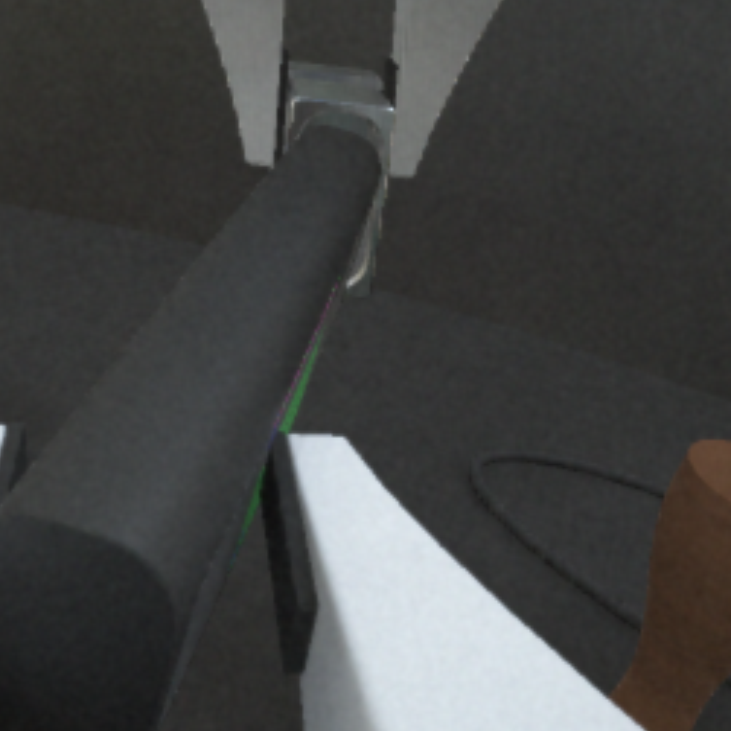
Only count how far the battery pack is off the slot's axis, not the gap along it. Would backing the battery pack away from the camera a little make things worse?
No

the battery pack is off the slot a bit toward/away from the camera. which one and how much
toward, 6.2 mm

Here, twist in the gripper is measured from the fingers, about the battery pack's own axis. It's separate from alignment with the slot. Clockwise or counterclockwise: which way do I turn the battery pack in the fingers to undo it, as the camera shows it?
counterclockwise

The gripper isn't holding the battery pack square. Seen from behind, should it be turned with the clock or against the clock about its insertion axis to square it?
It should be turned against the clock.

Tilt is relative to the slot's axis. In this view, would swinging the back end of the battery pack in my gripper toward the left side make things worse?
Yes

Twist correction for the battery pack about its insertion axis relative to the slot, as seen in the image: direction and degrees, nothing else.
counterclockwise 8.4°

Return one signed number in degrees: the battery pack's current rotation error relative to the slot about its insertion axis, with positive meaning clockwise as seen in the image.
8.4

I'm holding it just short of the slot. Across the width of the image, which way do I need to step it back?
To the right.

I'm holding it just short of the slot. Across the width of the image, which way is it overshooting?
To the left.

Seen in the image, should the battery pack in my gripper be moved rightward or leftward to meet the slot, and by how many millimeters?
Rightward, 3.7 mm
